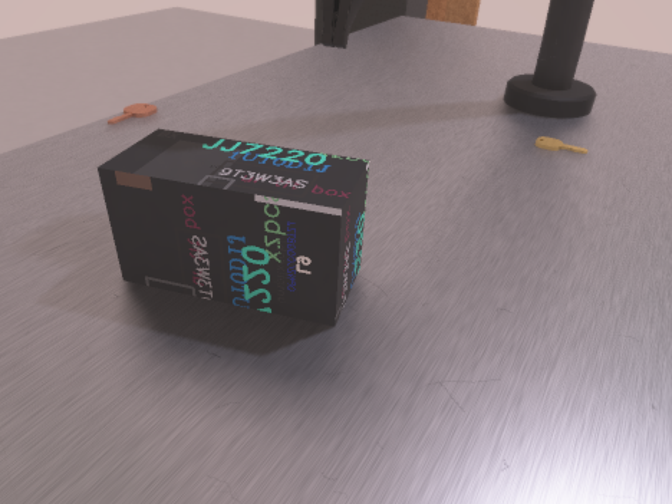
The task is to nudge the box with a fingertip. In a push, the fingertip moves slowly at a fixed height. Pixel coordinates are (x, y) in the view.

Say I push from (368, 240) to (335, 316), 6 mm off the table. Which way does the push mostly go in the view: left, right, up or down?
down

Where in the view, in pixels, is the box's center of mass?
(242, 222)

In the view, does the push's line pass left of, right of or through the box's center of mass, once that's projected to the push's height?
Right of it

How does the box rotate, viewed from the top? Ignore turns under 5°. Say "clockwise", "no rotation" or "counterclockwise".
clockwise
